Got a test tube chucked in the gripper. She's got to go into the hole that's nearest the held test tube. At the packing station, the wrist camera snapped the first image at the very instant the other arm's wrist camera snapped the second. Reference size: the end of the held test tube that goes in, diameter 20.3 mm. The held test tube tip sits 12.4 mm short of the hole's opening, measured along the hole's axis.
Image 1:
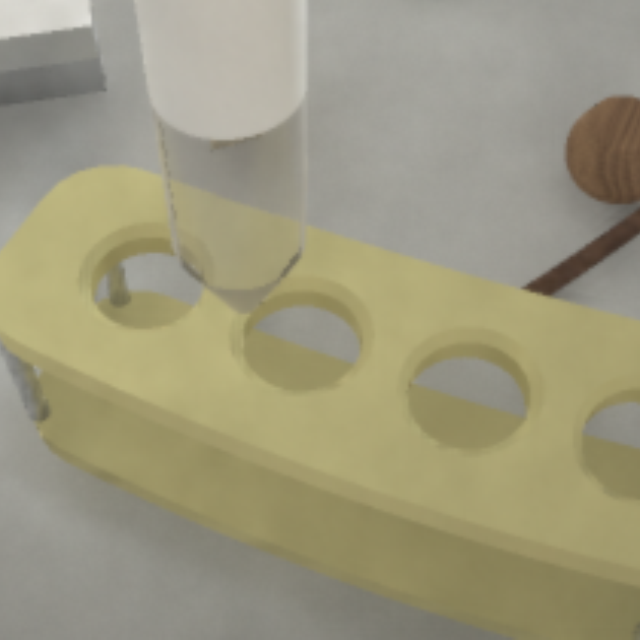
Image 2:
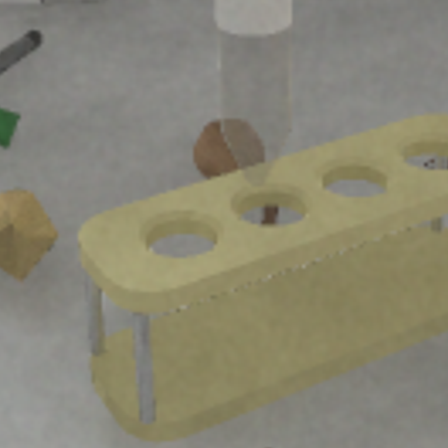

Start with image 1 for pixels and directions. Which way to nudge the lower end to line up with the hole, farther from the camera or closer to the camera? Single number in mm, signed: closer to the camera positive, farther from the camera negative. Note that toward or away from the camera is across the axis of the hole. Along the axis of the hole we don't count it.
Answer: -0.8
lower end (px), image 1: x=244, y=301
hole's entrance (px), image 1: x=301, y=333
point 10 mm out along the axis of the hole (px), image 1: x=302, y=302
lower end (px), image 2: x=256, y=182
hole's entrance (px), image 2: x=271, y=203
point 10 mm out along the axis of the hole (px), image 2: x=271, y=174
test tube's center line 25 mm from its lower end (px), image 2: x=255, y=105
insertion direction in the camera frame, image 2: [0.05, 0.90, 0.42]
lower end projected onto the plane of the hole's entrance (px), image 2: x=257, y=218
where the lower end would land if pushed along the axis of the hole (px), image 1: x=246, y=339
